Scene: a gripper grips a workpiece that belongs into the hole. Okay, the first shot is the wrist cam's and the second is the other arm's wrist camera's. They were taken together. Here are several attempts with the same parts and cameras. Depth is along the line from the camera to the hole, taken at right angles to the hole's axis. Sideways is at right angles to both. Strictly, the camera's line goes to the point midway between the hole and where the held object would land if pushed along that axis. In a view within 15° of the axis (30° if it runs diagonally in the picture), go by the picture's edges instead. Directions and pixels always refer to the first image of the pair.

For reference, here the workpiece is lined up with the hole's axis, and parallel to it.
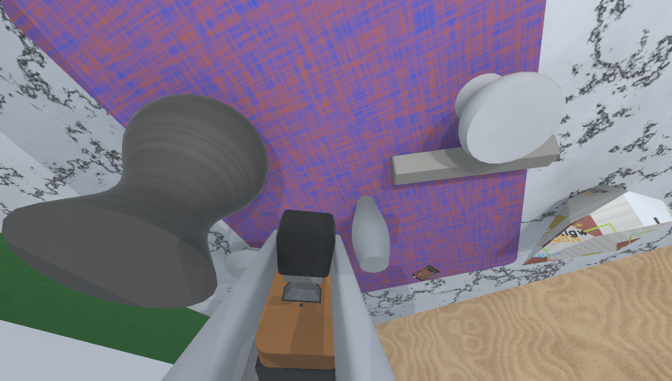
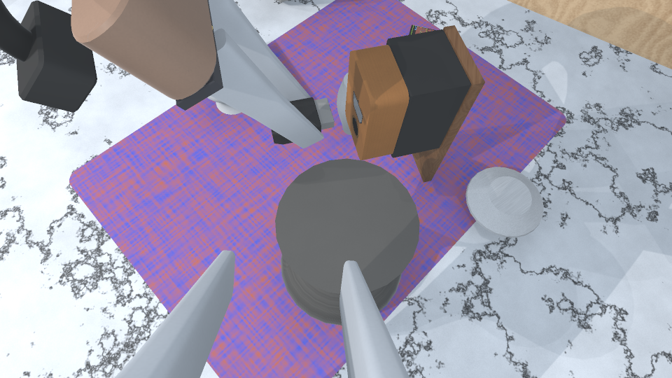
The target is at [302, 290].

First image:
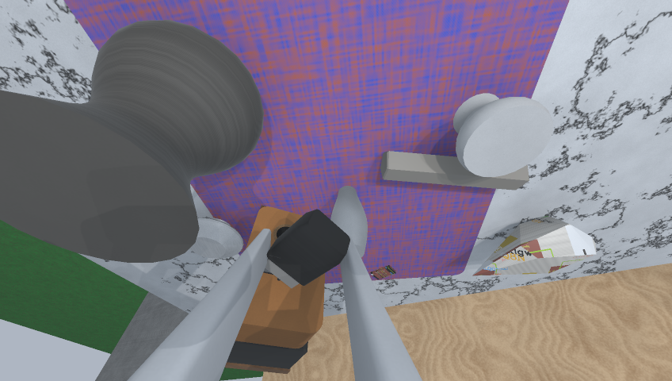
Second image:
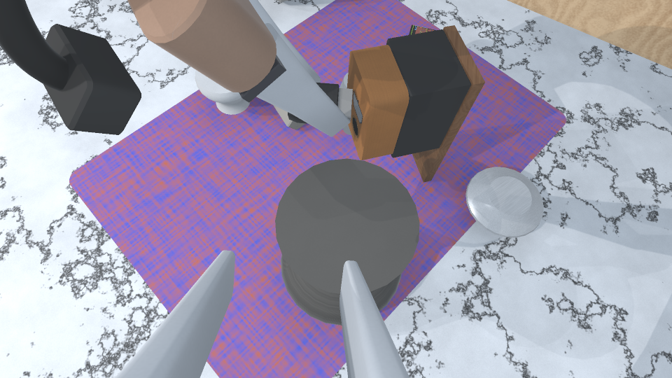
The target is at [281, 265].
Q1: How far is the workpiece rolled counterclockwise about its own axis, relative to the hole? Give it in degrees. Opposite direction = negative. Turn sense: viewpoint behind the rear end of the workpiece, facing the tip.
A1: -17
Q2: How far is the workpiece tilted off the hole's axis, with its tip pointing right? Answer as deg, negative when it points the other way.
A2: -18
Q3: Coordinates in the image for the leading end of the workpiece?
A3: [280, 269]
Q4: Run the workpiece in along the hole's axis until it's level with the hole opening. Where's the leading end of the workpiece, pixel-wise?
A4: [278, 273]
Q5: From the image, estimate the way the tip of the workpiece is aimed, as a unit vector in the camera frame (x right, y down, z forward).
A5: [-0.65, 0.56, 0.51]

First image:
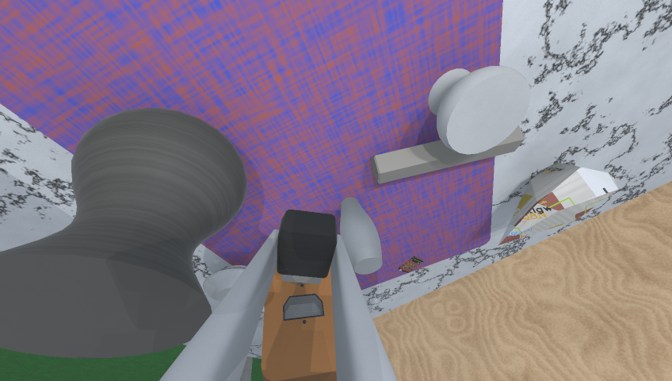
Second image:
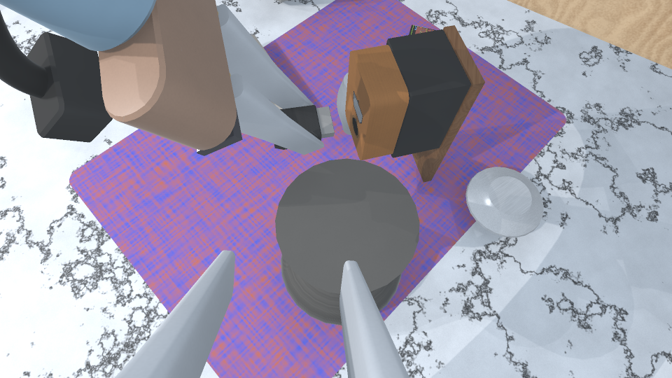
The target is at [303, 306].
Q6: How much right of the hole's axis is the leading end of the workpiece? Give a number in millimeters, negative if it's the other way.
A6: -2
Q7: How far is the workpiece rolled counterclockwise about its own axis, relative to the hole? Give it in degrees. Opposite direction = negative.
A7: -10
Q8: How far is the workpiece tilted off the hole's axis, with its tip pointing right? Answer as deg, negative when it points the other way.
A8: -3
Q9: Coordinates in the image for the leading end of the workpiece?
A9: [302, 273]
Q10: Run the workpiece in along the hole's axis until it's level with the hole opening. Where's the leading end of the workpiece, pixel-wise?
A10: [301, 290]
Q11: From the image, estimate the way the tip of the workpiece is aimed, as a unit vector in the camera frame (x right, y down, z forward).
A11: [-0.17, 0.75, 0.64]

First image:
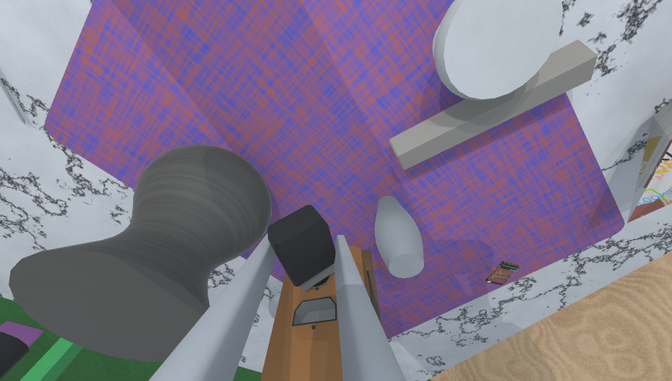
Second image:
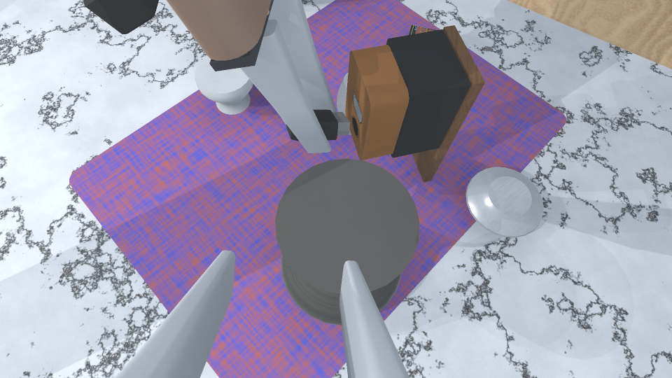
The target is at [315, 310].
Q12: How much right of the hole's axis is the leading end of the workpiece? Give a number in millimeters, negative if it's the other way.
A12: +8
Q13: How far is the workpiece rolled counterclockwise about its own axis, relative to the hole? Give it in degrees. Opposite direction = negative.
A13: +31
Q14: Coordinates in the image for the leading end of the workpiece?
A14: [315, 273]
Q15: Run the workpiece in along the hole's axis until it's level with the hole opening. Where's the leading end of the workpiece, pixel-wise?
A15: [319, 282]
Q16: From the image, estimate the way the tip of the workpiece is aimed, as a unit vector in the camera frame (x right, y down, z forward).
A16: [0.17, 0.74, 0.65]

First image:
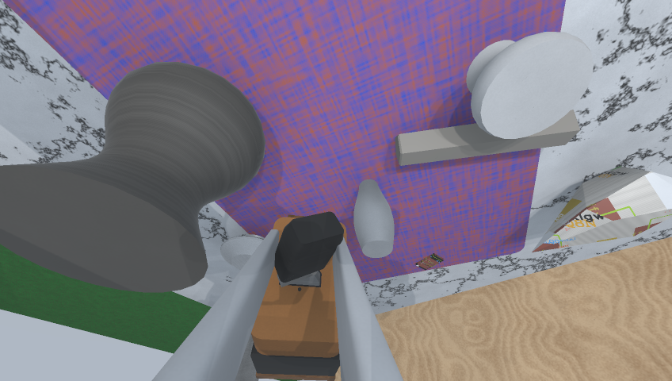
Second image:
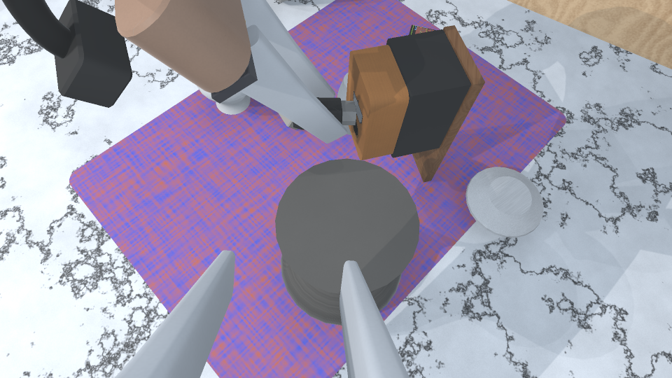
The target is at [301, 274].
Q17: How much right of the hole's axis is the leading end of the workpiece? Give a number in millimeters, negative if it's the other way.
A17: -4
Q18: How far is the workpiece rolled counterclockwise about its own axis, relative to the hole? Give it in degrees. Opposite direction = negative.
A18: +31
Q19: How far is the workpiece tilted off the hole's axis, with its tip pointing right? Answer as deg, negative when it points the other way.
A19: -13
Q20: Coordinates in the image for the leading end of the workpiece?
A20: [295, 271]
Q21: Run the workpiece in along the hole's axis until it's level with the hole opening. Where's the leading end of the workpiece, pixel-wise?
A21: [295, 274]
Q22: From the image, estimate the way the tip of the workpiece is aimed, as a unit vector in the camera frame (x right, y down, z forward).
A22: [-0.35, 0.68, 0.64]
